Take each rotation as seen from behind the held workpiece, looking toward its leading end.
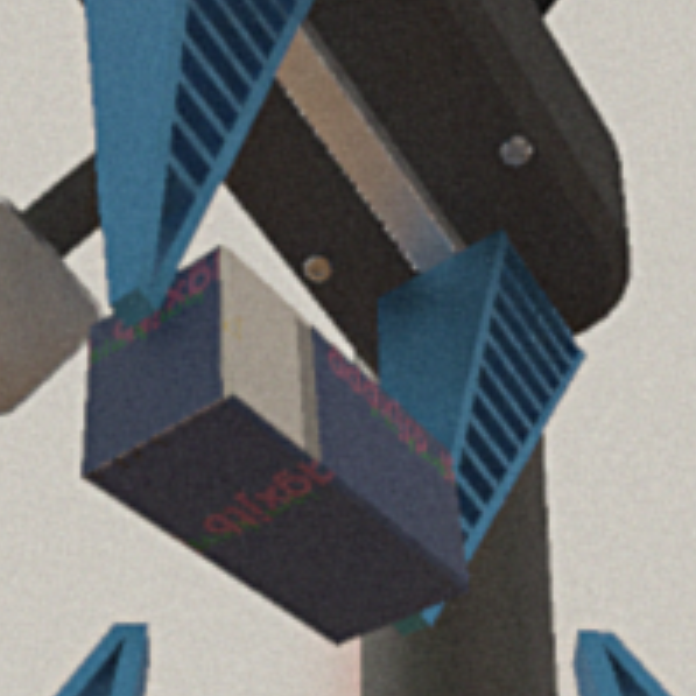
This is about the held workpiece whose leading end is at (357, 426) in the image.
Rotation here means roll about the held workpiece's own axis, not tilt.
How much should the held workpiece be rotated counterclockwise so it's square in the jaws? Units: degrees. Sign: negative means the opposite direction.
17

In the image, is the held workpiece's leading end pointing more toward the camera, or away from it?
Toward

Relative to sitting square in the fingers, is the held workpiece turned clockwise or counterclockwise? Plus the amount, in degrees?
Clockwise, 17°
